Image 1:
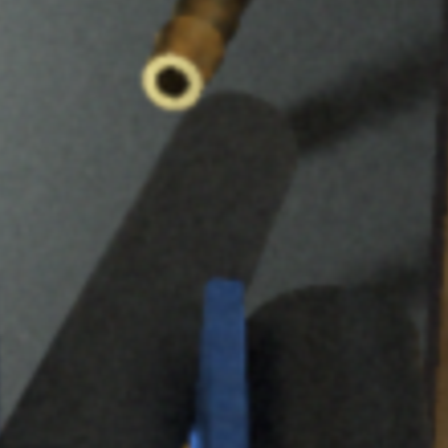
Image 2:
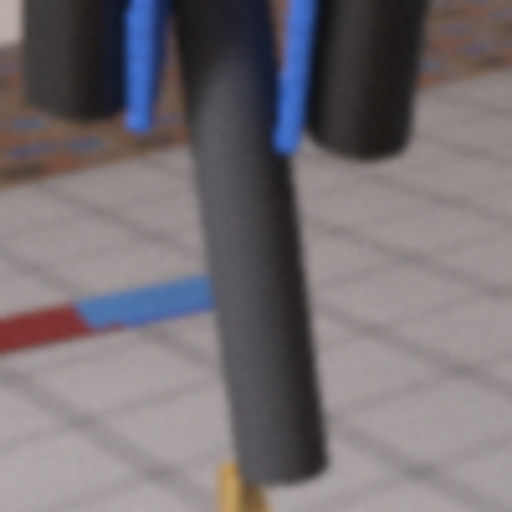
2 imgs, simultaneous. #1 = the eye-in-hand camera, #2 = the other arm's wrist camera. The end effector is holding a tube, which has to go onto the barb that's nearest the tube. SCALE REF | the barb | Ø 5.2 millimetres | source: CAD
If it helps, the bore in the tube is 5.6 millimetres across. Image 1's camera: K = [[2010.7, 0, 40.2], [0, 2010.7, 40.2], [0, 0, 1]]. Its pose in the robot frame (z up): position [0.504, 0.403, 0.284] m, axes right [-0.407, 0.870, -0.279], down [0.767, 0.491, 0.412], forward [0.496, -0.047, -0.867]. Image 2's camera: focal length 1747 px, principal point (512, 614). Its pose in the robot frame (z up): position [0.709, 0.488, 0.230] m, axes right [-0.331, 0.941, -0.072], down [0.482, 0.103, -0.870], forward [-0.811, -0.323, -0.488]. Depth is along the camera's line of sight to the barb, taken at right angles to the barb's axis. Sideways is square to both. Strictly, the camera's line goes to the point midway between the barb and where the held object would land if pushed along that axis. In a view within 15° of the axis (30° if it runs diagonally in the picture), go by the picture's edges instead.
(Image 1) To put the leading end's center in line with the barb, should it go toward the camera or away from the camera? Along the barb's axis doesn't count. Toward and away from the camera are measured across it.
toward
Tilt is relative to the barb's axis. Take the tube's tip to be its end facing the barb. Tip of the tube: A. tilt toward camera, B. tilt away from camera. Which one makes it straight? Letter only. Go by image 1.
A
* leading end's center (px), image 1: (235, 148)
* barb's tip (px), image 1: (172, 82)
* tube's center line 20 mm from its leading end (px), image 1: (174, 274)
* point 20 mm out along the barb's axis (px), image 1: (99, 223)
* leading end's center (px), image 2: (284, 472)
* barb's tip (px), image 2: (237, 468)
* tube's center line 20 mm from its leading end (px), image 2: (256, 265)
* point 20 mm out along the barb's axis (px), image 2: (205, 270)
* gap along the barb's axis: 0.8 mm
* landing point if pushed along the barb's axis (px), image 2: (285, 480)
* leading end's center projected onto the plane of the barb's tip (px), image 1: (238, 143)
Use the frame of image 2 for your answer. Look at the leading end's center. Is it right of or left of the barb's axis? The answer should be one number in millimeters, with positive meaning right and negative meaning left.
4.4
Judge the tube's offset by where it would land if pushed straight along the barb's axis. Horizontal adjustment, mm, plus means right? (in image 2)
-4.4 mm
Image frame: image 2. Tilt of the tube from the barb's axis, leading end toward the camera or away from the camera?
toward
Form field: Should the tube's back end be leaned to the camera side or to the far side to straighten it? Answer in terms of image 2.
The back end should be leaned 5° to the camera side.
